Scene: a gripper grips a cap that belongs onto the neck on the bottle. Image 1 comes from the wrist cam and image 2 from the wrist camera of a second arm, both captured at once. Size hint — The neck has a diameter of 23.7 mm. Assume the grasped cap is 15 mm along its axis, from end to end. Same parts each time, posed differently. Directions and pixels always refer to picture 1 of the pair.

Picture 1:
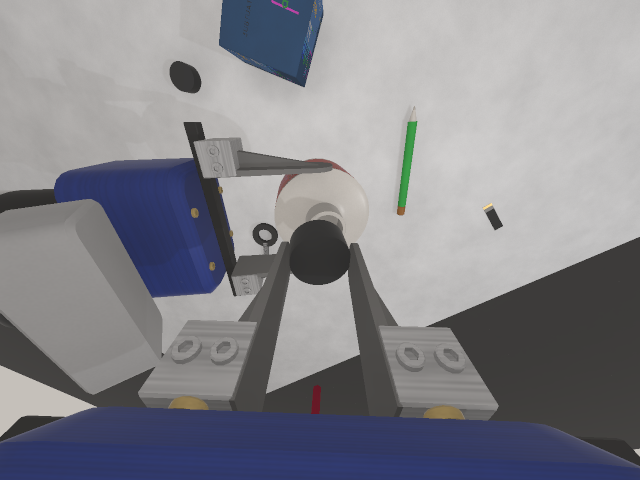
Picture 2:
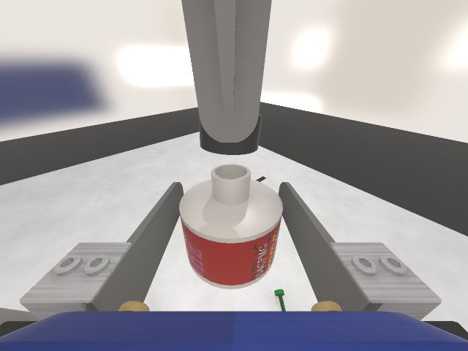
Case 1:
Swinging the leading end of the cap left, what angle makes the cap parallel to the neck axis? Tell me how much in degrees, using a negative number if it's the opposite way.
0.9
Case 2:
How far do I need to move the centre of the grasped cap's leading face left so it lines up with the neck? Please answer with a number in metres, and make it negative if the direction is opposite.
-0.0072
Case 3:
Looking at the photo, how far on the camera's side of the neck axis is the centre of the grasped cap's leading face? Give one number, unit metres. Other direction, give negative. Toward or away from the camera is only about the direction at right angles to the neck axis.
0.0026
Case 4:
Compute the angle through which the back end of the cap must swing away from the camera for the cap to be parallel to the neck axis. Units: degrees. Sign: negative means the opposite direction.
-2.8
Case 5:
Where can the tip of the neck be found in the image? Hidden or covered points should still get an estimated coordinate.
(326, 230)
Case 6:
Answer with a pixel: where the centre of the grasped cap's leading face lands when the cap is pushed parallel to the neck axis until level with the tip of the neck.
(314, 229)
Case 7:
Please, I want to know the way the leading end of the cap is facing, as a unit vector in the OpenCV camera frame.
[-0.10, -0.53, 0.84]

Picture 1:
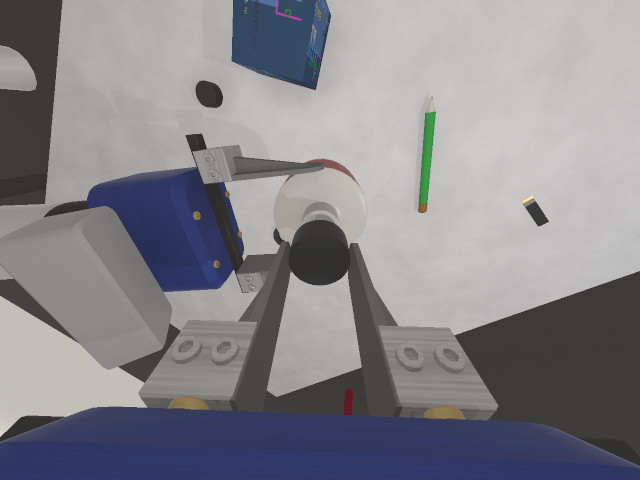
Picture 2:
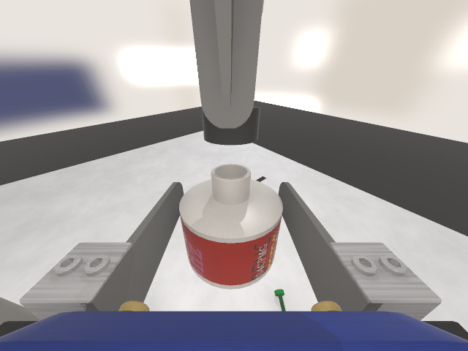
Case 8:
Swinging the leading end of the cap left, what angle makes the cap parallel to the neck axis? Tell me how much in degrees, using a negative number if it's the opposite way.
0.0
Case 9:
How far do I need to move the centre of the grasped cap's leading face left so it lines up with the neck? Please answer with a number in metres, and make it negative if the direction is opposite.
0.0000
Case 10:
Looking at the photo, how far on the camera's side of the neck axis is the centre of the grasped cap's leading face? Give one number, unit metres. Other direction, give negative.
0.0000
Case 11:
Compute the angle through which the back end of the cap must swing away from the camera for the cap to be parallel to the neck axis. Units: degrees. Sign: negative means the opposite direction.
0.0
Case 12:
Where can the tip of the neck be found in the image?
(320, 229)
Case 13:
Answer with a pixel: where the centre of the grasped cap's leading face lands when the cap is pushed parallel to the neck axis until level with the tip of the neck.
(320, 229)
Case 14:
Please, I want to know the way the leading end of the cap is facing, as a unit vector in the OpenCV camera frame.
[0.03, -0.48, 0.88]

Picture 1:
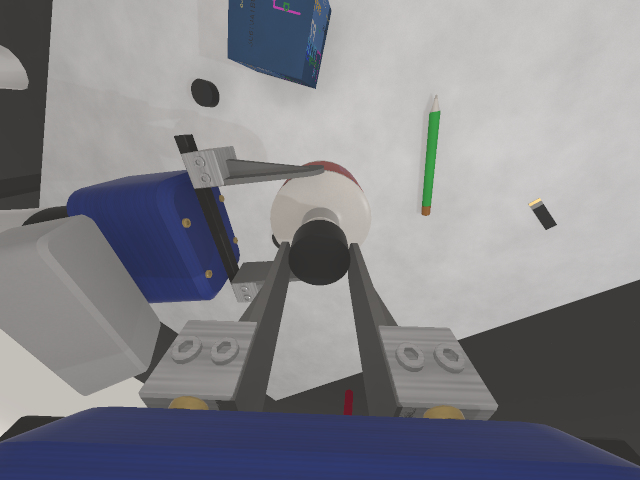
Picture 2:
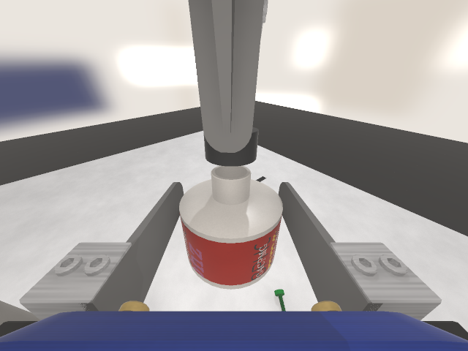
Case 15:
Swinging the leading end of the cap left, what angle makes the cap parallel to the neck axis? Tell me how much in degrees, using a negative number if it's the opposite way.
-0.1
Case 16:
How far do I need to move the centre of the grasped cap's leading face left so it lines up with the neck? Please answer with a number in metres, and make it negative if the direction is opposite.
-0.0001
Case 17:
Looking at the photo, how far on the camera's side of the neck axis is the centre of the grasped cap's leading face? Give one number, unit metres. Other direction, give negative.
0.0001
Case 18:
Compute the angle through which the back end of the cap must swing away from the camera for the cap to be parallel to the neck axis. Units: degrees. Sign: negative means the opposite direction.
-0.4
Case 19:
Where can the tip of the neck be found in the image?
(320, 237)
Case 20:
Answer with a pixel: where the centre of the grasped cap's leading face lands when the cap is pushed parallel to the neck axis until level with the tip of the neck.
(319, 237)
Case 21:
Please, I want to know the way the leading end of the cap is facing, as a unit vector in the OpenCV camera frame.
[0.03, -0.49, 0.87]

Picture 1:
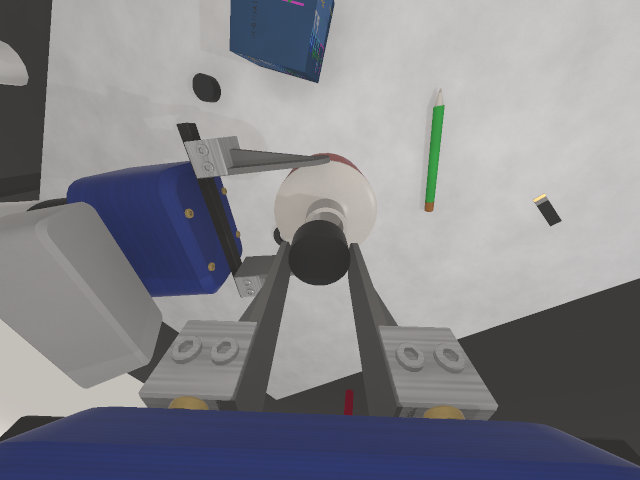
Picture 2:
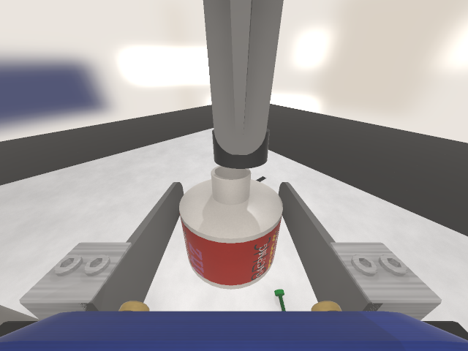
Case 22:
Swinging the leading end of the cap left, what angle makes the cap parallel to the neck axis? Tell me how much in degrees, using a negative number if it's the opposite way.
-0.9
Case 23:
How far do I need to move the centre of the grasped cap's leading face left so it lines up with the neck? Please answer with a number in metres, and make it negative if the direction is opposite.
-0.0033
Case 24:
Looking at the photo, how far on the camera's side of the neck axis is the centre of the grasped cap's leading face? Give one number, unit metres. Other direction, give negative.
-0.0055
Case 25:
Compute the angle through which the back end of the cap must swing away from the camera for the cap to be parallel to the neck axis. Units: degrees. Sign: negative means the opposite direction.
1.3
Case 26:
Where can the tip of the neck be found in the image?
(325, 228)
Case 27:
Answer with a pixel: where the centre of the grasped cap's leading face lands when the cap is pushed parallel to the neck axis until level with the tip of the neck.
(319, 237)
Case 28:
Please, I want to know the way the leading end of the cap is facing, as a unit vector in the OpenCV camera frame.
[0.01, -0.46, 0.89]
